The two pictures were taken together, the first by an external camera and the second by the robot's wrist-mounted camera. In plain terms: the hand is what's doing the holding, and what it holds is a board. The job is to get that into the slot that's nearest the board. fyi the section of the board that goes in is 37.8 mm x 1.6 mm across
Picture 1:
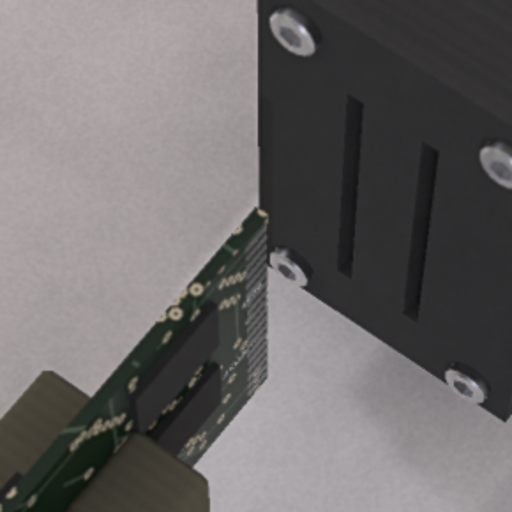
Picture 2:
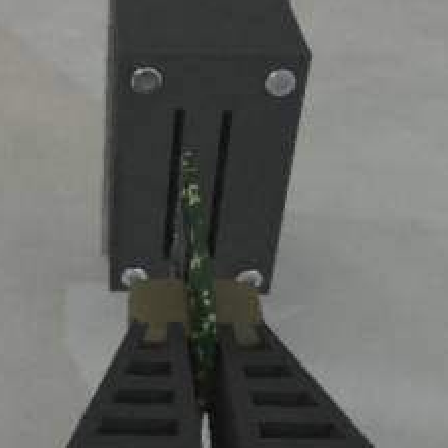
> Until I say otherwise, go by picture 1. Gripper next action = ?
It's lined up and straight, so guide it straight in.
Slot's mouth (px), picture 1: [349, 192]
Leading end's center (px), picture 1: [263, 296]
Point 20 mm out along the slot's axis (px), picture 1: [241, 320]
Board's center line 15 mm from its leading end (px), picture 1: [179, 395]
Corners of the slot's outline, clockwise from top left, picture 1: [347, 93], [363, 103], [351, 279], [337, 270]
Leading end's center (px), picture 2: [179, 234]
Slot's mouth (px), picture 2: [173, 188]
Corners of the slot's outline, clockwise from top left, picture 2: [174, 109], [185, 109], [171, 258], [162, 258]
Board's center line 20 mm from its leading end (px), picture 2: [187, 300]
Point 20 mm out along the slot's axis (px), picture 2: [180, 245]
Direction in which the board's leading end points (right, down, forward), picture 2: [0.02, -0.59, 0.80]
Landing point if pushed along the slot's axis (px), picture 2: [173, 188]
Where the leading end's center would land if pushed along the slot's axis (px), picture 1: [350, 193]
